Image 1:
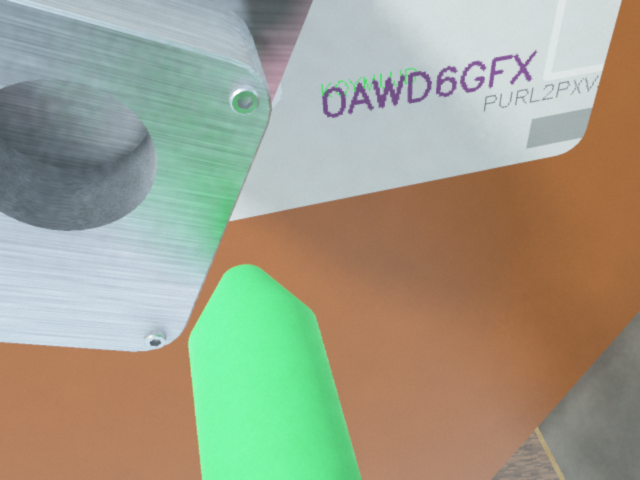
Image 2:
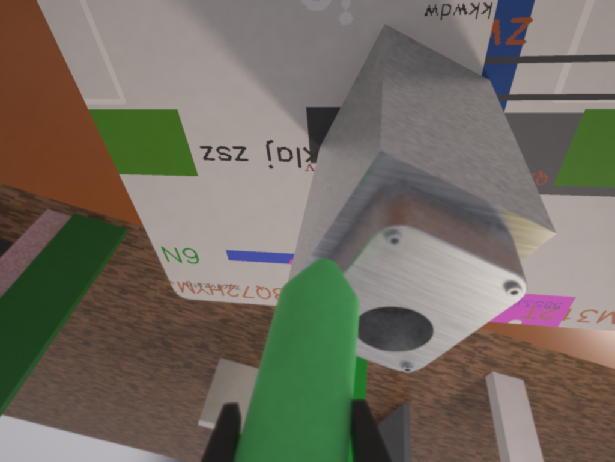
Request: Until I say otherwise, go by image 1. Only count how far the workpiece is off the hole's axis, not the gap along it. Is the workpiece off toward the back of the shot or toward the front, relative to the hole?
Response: Toward the back
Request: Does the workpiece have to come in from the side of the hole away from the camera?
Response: Yes
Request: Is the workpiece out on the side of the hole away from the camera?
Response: Yes
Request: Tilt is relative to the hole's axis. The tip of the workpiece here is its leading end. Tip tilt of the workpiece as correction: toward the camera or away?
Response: As correction, the tip should be tilted 2° away from the camera.
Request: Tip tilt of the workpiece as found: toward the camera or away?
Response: As found, the tip is tilted 2° toward the camera.
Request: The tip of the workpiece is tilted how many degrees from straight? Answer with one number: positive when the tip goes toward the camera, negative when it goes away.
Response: +2°
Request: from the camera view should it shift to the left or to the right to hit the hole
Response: to the left
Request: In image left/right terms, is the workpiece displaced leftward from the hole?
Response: No
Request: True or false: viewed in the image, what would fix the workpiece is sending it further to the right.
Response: False
